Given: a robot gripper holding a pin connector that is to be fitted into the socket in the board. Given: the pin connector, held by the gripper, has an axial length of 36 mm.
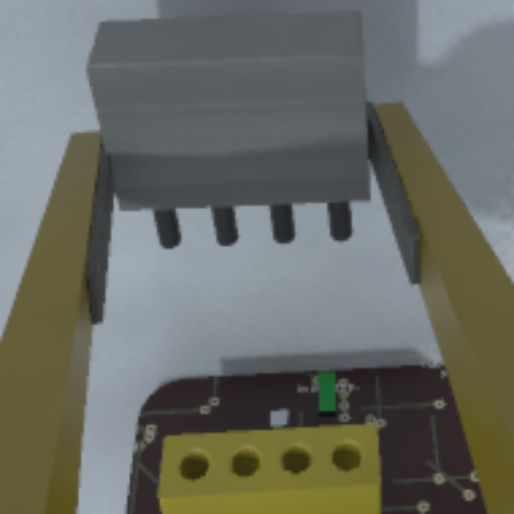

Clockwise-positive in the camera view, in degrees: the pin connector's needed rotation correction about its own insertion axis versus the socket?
-3°

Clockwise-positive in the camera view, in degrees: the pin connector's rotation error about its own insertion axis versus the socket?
3°

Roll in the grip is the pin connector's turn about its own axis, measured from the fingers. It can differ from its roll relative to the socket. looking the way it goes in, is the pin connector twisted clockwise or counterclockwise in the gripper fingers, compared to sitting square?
clockwise

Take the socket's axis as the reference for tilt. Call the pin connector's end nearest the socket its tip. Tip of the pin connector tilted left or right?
Right

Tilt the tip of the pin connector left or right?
Left

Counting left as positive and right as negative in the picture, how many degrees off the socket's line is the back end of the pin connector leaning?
2°

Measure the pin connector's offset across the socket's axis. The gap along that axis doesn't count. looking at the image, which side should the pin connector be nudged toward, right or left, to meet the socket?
left

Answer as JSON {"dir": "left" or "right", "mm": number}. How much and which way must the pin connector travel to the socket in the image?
{"dir": "left", "mm": 0.8}

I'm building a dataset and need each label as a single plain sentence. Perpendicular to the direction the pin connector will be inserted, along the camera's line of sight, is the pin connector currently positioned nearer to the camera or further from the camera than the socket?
It is positioned further from the camera.

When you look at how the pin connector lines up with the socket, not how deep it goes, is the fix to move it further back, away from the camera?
No

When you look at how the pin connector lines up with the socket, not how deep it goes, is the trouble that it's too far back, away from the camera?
Yes
